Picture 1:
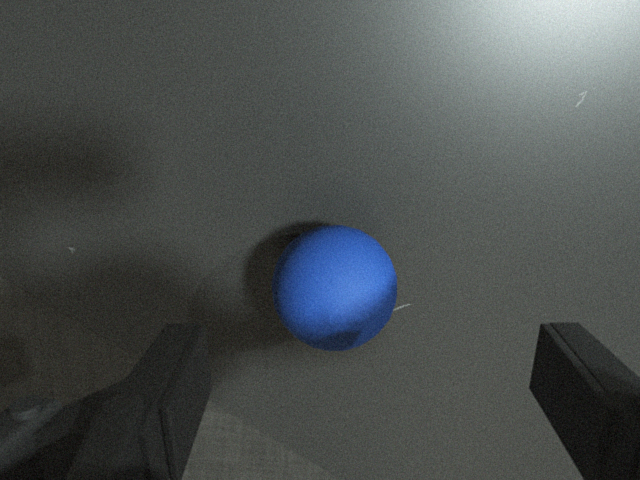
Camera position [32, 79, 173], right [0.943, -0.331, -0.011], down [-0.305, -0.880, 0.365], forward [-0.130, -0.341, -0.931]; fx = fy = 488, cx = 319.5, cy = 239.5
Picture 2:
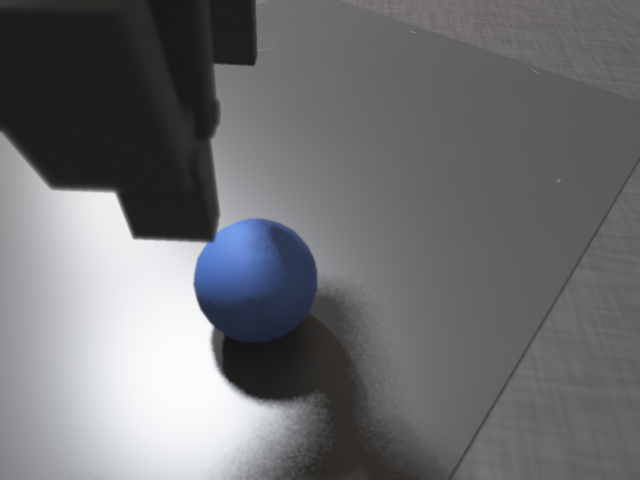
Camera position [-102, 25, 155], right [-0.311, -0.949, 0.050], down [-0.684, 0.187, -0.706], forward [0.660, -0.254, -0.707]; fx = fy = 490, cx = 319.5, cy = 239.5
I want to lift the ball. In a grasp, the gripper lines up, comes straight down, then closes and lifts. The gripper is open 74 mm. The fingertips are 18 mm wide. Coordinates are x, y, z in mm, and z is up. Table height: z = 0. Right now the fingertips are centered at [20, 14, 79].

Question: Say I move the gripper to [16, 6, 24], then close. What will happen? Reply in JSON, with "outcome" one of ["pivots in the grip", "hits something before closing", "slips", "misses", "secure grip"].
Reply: {"outcome": "secure grip"}
